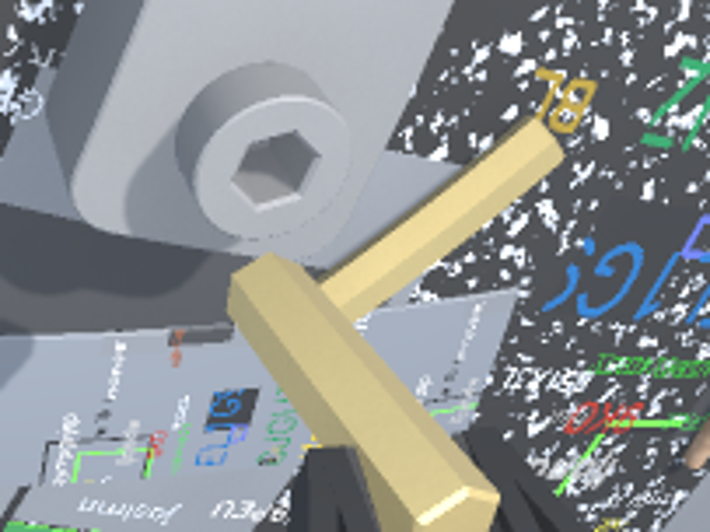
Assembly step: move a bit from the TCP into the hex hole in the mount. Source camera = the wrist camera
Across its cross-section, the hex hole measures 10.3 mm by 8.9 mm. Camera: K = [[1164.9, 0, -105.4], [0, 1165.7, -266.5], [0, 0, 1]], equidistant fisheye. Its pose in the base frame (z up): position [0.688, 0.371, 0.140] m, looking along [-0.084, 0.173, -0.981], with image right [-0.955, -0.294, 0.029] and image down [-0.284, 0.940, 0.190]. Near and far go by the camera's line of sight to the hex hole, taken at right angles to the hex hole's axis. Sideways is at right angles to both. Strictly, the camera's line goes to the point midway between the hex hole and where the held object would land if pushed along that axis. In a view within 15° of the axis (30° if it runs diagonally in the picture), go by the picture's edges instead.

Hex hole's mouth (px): [275, 172]
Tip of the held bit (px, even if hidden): [261, 285]
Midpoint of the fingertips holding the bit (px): [393, 461]
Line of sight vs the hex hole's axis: 38°
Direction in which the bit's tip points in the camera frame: [-0.11, -0.08, 0.99]
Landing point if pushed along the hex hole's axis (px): [243, 248]

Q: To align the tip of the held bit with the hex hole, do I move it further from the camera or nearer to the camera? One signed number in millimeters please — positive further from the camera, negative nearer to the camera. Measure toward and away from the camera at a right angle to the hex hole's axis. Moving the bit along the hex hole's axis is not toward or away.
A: -8.1

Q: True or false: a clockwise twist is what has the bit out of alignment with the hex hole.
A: False

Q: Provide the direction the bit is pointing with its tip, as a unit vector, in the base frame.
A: [0.04, 0.13, -0.99]

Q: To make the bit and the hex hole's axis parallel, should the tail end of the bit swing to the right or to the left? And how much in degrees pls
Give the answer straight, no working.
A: Left, 7°

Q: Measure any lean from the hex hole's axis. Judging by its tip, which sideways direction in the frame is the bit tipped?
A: Left

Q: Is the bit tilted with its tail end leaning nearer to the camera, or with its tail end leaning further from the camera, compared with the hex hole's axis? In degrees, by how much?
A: Nearer, 3°

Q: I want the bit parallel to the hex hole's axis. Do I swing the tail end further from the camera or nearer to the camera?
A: Further

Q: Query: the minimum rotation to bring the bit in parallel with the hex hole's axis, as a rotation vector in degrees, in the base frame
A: [-7, 2, 0]
